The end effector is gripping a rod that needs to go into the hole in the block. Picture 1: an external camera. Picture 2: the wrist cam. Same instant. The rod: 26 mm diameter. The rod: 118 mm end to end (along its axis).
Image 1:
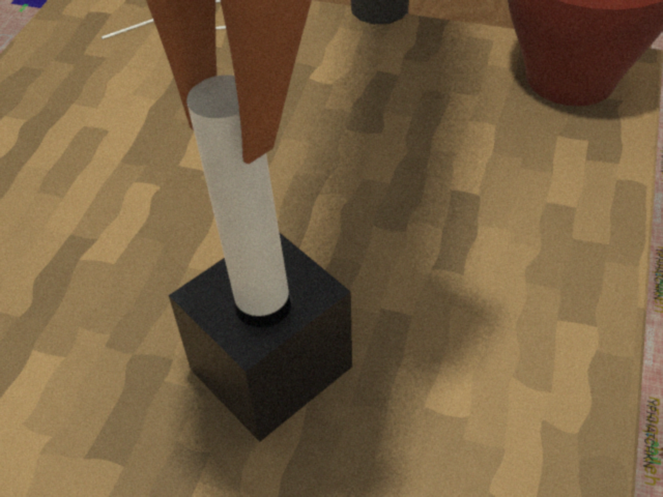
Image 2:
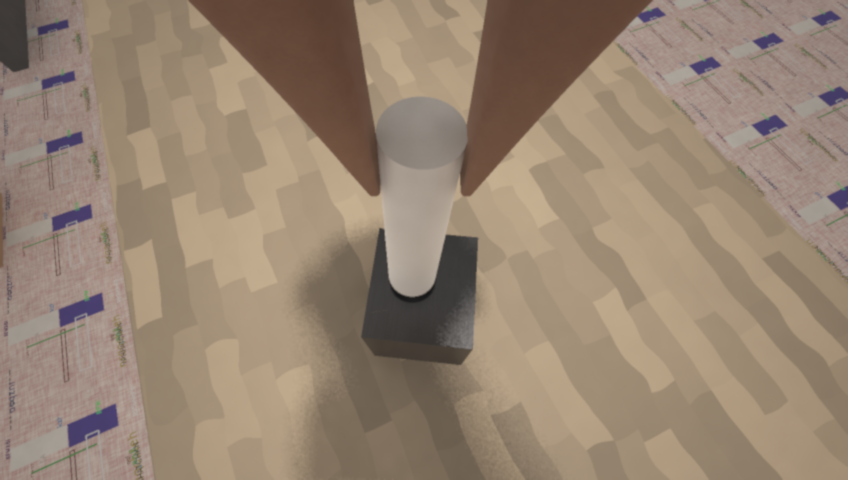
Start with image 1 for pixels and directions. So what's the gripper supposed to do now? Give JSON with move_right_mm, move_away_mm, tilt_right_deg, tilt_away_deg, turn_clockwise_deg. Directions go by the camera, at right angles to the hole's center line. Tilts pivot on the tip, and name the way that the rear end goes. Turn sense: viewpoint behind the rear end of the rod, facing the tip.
{"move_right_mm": 0.2, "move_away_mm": 0.1, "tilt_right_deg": 2, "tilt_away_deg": -2, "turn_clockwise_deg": 0}
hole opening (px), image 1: x=263, y=303
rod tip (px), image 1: x=261, y=294
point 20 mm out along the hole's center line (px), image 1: x=259, y=278
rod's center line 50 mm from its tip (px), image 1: x=246, y=221
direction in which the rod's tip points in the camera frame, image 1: [0.06, 0.67, 0.74]
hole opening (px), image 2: x=412, y=278
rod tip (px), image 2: x=412, y=273
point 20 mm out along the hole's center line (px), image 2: x=411, y=266
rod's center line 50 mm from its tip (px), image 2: x=414, y=235
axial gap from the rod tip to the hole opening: 8 mm
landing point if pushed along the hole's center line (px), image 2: x=412, y=278
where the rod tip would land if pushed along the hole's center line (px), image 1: x=263, y=304
